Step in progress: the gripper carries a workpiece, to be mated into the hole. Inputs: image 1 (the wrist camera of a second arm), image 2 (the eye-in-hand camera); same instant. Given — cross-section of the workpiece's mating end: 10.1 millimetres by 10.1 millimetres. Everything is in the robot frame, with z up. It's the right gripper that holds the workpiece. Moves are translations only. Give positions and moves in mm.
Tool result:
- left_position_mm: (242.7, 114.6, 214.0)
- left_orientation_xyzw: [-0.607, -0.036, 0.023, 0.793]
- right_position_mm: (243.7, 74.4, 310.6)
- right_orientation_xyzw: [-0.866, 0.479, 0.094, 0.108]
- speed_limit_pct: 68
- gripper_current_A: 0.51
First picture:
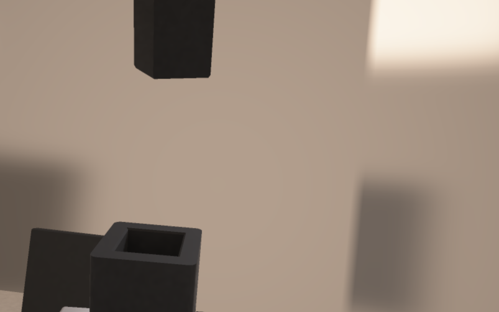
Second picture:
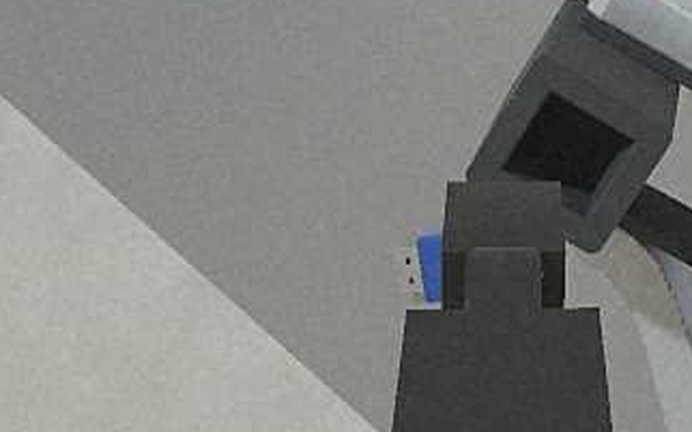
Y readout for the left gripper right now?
114.6 mm
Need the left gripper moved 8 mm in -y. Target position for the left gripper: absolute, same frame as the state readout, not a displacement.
(242.7, 106.6, 214.0)
